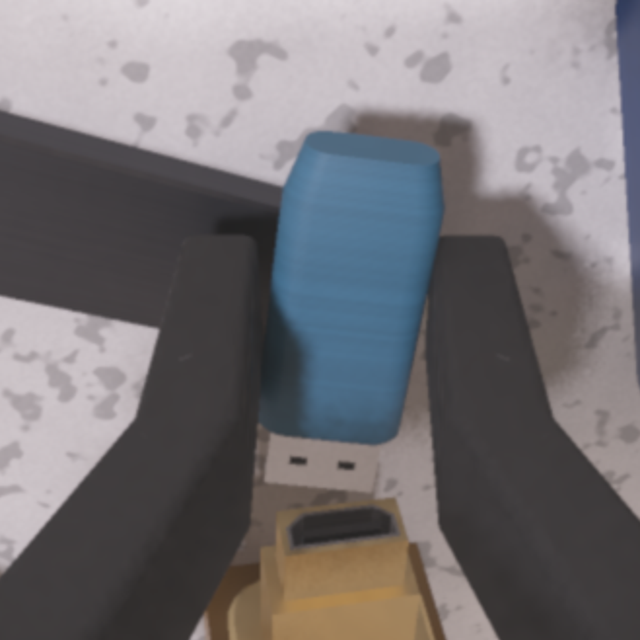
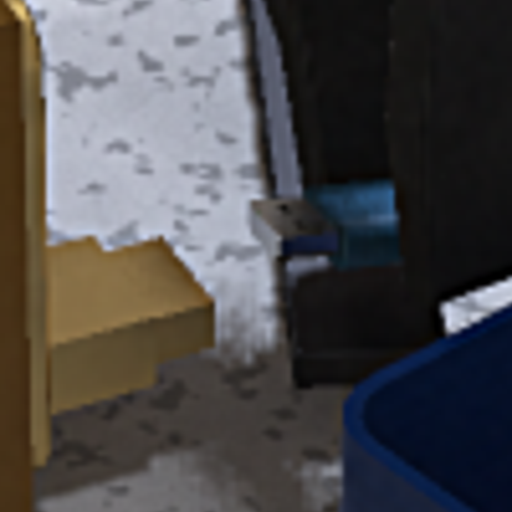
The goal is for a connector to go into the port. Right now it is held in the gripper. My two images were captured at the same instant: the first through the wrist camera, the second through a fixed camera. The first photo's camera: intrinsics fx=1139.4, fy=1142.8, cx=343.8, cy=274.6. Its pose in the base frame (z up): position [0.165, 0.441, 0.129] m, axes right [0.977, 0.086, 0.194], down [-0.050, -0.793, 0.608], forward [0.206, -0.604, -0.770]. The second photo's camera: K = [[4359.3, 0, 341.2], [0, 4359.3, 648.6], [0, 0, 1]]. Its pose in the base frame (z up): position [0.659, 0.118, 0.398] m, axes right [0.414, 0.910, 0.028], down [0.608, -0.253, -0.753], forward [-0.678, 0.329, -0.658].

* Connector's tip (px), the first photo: x=318, y=477
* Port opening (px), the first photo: x=341, y=525
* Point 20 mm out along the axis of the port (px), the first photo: x=348, y=425
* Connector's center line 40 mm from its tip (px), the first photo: x=362, y=206
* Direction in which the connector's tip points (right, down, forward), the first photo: [-0.14, 0.85, 0.50]
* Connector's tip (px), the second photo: x=263, y=234
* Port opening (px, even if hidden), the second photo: x=188, y=291
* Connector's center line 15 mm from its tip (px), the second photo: x=359, y=224
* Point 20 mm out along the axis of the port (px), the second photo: x=313, y=256
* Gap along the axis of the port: 14.0 mm
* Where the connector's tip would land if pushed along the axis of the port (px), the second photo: x=175, y=258
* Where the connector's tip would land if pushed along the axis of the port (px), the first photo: x=315, y=546
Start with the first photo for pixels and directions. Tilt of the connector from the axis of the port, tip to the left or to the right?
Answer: Left
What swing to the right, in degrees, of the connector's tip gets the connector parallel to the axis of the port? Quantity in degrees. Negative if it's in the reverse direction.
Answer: 5
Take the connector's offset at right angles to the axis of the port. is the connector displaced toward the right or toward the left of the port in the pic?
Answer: toward the left
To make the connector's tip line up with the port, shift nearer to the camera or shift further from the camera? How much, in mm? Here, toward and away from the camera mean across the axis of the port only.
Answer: Further, 3.9 mm
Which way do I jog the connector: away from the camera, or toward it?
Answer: away
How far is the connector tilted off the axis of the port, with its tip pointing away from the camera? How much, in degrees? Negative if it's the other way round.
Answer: -8
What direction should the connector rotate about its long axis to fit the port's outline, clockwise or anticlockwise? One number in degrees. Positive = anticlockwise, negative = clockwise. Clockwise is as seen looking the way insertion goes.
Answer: 11
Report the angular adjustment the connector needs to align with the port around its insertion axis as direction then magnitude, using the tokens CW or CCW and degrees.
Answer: CCW 11
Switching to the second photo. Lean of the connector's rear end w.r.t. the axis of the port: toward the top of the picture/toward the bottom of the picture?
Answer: Down
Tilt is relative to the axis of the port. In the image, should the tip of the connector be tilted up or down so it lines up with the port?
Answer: down
